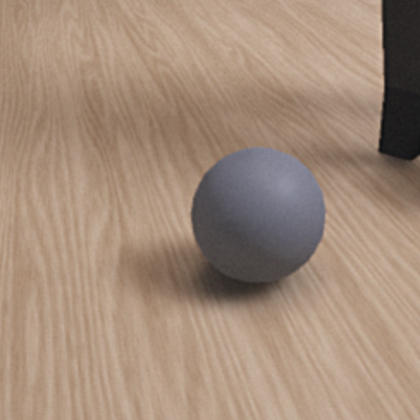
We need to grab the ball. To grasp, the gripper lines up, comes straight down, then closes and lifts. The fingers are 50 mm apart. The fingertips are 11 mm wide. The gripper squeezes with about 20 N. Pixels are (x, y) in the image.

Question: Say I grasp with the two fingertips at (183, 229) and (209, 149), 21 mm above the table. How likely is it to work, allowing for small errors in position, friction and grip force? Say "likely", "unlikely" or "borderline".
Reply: unlikely
